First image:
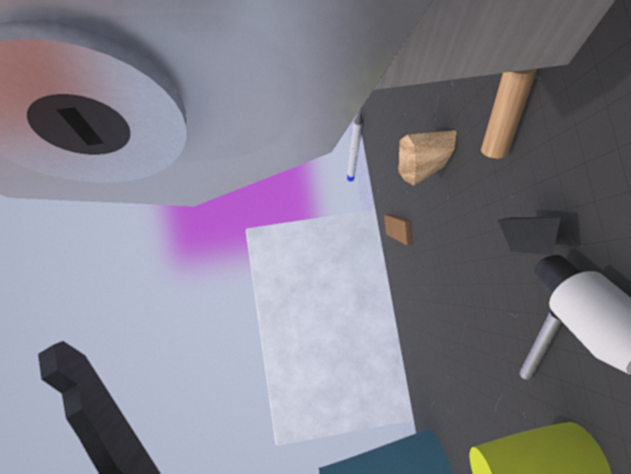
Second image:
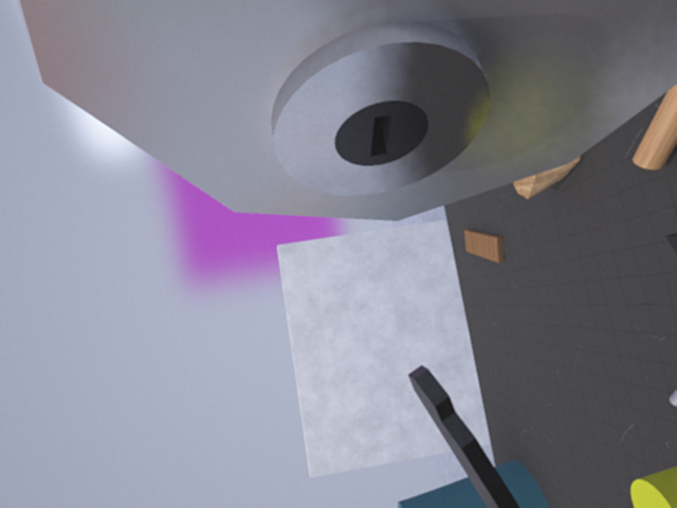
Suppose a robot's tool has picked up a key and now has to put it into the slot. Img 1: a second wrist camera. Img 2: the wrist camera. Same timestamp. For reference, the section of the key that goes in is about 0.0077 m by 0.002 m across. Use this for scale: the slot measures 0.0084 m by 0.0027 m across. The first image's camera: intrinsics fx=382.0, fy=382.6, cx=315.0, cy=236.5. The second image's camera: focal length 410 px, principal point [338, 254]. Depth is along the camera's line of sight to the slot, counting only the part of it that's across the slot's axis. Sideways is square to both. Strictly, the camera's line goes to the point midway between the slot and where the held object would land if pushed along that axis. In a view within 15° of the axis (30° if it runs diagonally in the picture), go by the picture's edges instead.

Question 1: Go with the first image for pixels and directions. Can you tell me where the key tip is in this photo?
[50, 346]
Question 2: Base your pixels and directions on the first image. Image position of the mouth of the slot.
[81, 127]
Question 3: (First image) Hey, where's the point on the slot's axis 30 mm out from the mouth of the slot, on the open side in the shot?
[61, 318]
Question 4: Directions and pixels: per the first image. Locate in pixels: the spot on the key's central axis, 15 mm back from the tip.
[115, 447]
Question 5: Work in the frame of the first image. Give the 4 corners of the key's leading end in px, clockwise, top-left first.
[37, 353], [53, 344], [63, 340], [48, 349]
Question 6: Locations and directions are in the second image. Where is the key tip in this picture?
[417, 371]
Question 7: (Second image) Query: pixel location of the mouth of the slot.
[381, 136]
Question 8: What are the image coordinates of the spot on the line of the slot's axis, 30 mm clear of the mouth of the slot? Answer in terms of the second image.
[435, 341]
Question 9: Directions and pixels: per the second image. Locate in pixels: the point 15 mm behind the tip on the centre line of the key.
[485, 479]
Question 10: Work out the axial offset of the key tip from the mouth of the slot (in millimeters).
33 mm
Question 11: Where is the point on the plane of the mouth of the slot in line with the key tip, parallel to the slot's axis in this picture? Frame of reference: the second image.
[364, 148]
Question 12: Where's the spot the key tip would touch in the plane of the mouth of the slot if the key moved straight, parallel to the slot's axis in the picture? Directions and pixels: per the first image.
[74, 138]
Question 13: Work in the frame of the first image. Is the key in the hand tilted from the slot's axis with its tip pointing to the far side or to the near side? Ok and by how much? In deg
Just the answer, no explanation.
near side, 6°
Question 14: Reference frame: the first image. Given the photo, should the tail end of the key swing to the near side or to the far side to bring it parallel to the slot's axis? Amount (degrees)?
near side, 6°
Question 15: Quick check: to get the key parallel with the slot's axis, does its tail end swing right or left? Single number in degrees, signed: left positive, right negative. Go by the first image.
32
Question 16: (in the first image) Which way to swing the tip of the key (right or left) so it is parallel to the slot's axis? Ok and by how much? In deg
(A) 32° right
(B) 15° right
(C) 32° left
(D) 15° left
A
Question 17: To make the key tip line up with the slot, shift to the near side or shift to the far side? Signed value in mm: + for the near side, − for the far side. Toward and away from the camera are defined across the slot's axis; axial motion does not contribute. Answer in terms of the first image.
3
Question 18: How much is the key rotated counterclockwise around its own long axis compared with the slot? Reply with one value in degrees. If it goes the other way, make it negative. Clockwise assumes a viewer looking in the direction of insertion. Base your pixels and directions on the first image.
0
